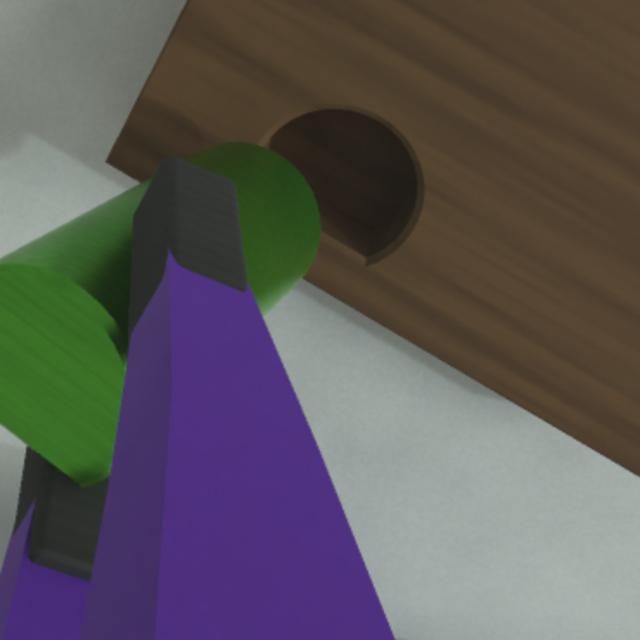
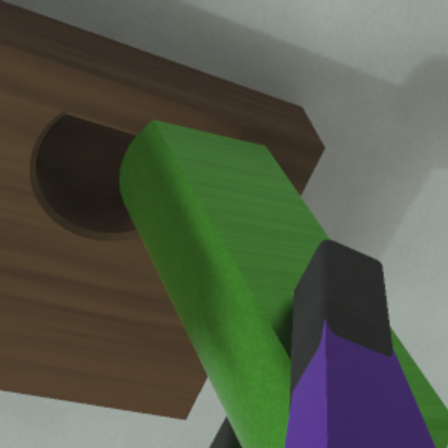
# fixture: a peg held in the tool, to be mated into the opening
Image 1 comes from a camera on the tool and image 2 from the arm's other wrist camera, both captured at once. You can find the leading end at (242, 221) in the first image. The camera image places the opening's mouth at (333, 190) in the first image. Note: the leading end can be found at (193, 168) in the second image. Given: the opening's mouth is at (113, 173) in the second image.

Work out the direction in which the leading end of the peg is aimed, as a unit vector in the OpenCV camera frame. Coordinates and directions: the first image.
[0.42, -0.31, 0.85]
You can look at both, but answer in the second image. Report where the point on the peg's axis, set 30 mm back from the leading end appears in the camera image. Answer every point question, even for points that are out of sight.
(266, 292)
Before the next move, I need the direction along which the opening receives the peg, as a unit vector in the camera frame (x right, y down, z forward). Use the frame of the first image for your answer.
[0.27, -0.43, 0.86]
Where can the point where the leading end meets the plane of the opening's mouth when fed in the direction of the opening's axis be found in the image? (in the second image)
(185, 145)
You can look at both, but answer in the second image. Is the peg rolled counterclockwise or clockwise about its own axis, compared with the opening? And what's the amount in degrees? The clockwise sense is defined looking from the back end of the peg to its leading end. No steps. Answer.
0.0°
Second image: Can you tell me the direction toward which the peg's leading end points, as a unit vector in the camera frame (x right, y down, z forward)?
[-0.40, -0.68, 0.62]
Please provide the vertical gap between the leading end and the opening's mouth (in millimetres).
7.4 mm
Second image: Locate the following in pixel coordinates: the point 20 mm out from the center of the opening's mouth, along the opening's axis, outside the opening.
(128, 243)
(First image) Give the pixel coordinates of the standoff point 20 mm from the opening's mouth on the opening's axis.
(314, 243)
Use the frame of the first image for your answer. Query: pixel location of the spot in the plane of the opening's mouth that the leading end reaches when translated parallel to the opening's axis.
(252, 203)
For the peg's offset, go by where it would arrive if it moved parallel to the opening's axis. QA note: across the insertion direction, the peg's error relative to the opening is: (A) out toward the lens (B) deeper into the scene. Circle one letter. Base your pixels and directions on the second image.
A
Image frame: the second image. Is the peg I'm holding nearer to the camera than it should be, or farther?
It's nearer than it should be.
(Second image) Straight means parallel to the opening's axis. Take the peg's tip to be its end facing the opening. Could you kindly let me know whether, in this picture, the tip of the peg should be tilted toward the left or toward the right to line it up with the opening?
The tip should be tilted toward the right.
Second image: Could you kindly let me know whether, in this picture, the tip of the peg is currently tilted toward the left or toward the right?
The tip is tilted toward the left.
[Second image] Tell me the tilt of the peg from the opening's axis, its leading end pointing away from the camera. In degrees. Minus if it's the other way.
-6.6
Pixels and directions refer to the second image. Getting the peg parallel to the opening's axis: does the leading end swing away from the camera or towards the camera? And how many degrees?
Away, 6.6°
